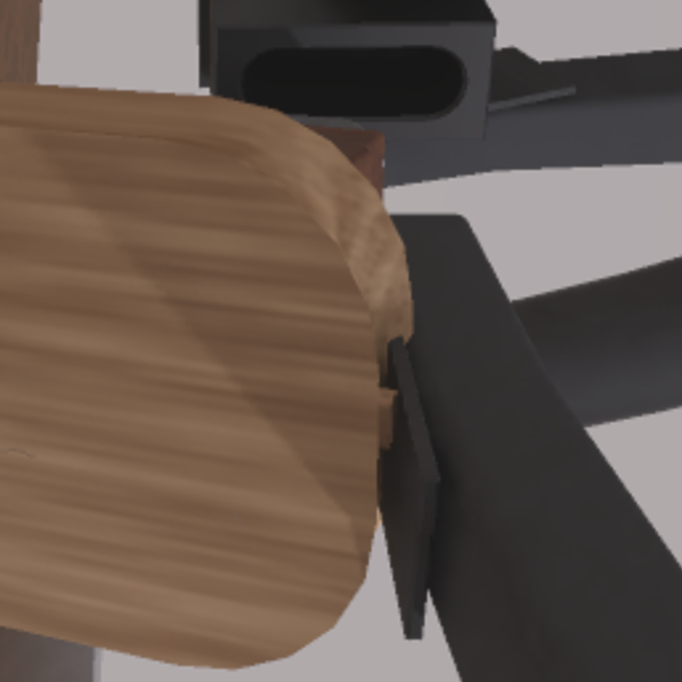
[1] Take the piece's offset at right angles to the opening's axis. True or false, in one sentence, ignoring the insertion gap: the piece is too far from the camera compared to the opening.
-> True, it is too far from the camera.
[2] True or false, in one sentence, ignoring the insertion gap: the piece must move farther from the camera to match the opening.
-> False, it must not move farther from the camera.
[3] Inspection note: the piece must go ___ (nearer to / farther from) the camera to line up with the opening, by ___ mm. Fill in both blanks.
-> Nearer to, 3.4 mm
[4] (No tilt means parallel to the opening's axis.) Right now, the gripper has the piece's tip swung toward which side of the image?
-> Right
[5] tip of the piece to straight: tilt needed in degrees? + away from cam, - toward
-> -15°
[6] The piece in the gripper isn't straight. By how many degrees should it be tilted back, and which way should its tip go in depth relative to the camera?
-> 15°, tip toward the camera
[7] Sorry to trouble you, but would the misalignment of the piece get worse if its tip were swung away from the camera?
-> Yes
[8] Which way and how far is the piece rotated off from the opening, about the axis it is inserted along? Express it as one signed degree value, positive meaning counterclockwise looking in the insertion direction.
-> +3°
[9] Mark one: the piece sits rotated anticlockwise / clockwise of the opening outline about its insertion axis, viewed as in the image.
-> anticlockwise
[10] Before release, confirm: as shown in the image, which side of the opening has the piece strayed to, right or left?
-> Left
